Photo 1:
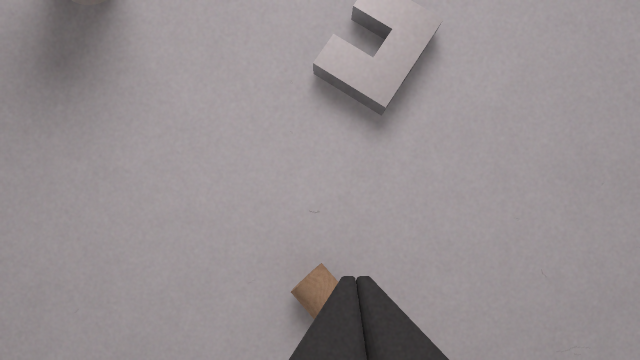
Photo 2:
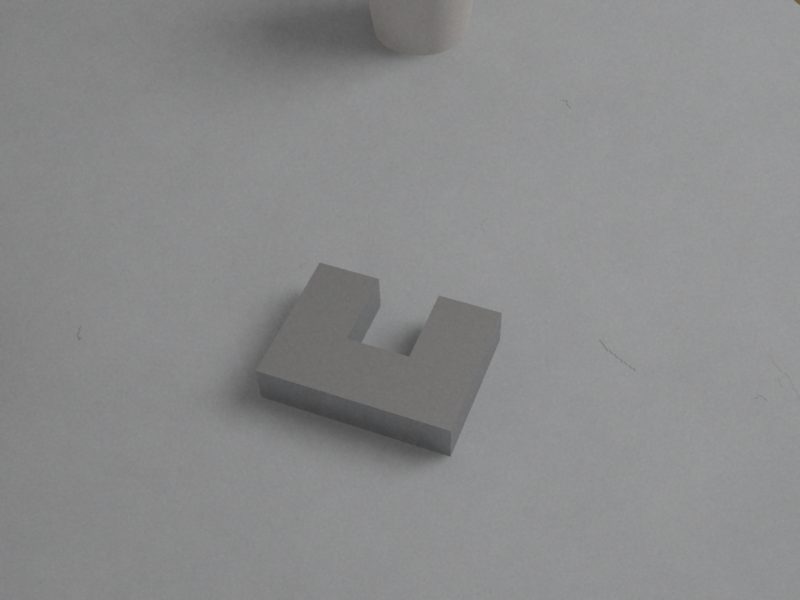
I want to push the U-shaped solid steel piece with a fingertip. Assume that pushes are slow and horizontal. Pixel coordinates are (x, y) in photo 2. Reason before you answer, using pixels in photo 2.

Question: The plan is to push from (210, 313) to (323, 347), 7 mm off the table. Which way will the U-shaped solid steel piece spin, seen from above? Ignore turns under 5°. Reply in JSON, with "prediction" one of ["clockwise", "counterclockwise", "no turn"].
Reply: Center of mass: (379, 360)
The line of the push goes through the center of mass.
That leaves almost no lever to turn it.
Answer: {"prediction": "no turn"}
